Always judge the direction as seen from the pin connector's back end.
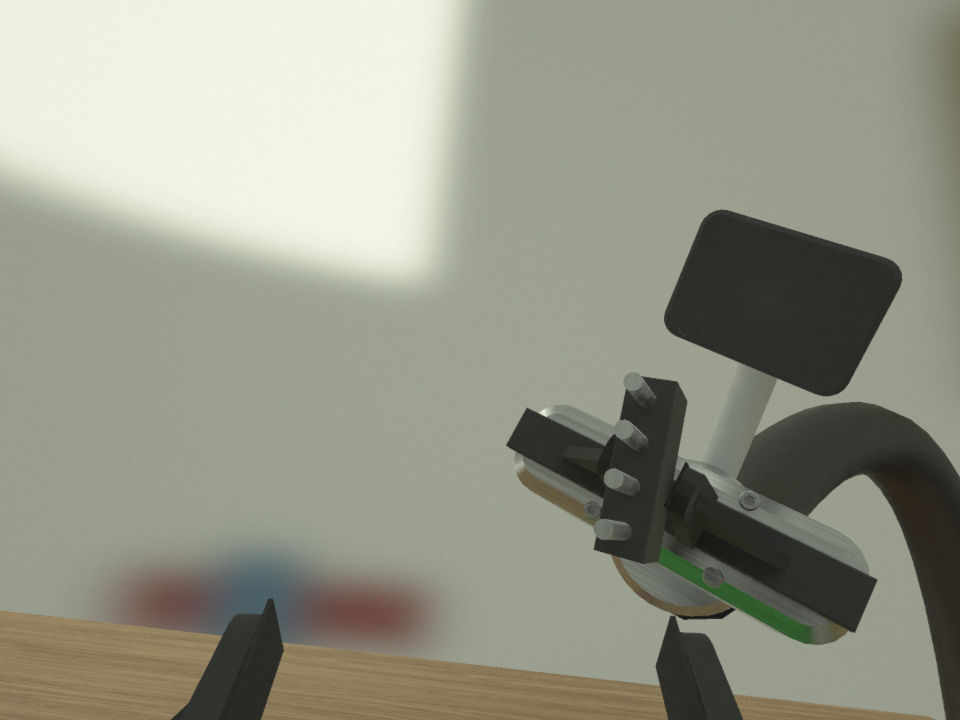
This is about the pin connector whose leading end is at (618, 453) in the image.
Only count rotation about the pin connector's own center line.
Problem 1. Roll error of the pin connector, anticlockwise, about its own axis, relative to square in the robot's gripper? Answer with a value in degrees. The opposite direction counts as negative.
-15
